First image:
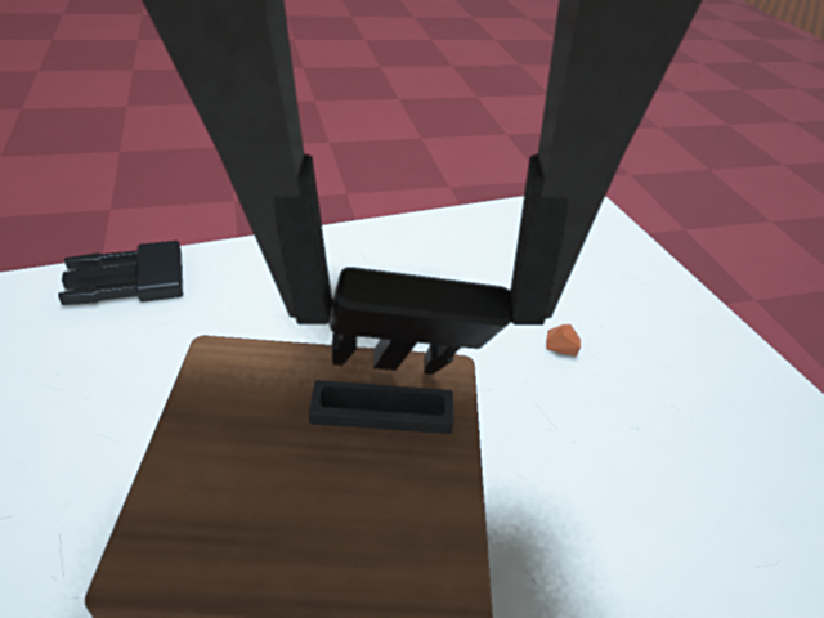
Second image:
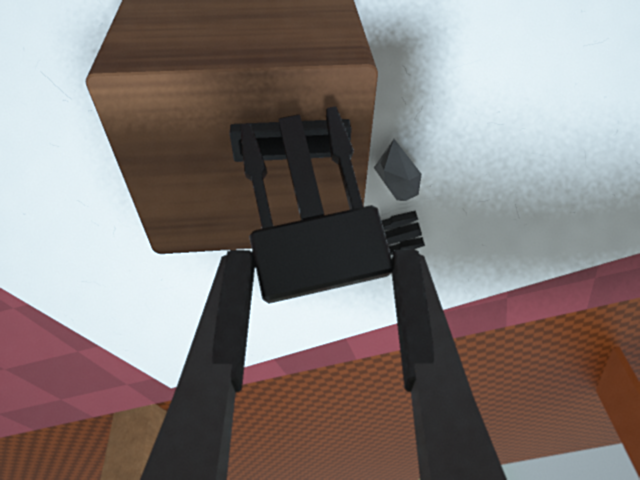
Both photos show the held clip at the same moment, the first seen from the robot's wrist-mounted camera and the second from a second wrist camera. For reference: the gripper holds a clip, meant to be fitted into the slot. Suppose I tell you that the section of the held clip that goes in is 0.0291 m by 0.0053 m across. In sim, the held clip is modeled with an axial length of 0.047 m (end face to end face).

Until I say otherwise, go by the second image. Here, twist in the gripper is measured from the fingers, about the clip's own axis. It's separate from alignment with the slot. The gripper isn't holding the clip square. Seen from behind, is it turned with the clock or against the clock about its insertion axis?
It's turned with the clock.
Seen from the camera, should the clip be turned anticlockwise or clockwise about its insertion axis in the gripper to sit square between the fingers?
Anticlockwise
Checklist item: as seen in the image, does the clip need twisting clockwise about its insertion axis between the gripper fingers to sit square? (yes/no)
No
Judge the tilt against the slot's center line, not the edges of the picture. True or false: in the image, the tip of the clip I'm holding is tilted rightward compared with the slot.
False
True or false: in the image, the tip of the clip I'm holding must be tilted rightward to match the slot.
True
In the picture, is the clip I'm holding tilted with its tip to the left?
Yes
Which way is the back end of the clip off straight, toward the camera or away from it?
Away from the camera, by 27°.
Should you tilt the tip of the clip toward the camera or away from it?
away
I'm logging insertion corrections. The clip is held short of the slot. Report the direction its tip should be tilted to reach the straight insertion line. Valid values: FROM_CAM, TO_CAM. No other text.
FROM_CAM
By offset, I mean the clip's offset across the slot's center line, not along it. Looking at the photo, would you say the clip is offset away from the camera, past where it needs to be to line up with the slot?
No
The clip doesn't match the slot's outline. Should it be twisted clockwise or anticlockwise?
clockwise
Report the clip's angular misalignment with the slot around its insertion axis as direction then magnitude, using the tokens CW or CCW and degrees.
CCW 3
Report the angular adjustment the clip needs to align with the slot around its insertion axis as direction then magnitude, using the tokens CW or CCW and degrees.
CW 3
